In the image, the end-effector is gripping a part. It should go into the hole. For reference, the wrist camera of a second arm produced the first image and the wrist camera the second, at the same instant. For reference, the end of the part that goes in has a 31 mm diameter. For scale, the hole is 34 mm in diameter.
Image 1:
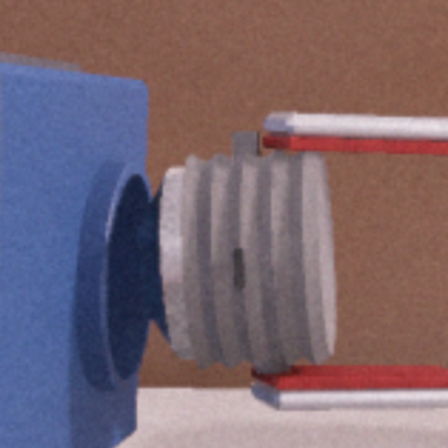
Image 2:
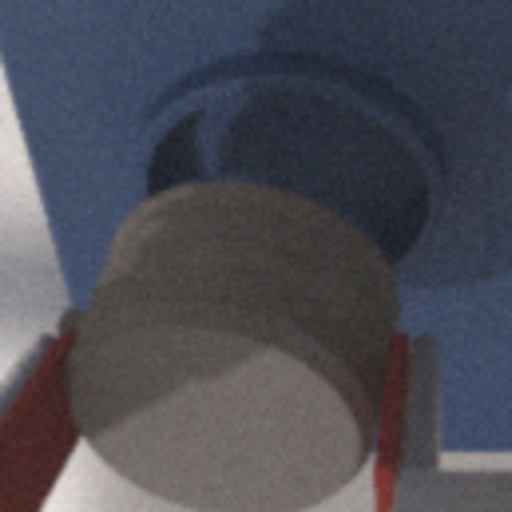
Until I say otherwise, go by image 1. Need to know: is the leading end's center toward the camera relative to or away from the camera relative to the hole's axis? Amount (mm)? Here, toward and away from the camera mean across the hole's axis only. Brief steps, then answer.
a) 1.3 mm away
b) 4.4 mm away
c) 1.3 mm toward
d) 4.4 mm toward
Image 1: leading end at (146, 265), hole at (131, 277)
Image 2: leading end at (268, 242), hole at (288, 198)
Let g be the gap along the axis, d the offset away from image 1's camera, and s the offset downward in image 1
s ≈ -2.0 mm
In image 1 it looks 2.2 mm out along the axis: 0.97 g + 0.22 d = 2.2
In image 2 it looks 5.5 mm out along the axis: 0.71 g - 0.7 d - 0.05 s = 5.5
Solving: g = 3.3 mm, d = -4.4 mm
Answer: d
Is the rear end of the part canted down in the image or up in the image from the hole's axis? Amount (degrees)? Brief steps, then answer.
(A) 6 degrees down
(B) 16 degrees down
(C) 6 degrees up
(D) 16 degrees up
Leading end at (146, 265)
20 mm back along its center line: (269, 258)
If it were straight, that would be at (268, 272)
The difference has a component of 14.0 px up in the image
At about 6.3 px/mm, that's 14.0 / 6.3 = 2.2 mm
Its rear end leans asin(2.2 / 20) = 6° that way, so its leading end points down in the image
Answer: C
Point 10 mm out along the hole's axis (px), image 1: (191, 281)
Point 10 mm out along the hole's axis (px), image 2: (281, 259)
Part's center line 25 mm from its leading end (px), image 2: (223, 399)
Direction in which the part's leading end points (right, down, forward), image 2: [0.14, -0.71, 0.69]
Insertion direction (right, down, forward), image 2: [0.03, -0.75, 0.66]
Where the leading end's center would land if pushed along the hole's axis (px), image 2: (271, 222)
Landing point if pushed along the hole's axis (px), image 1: (126, 264)
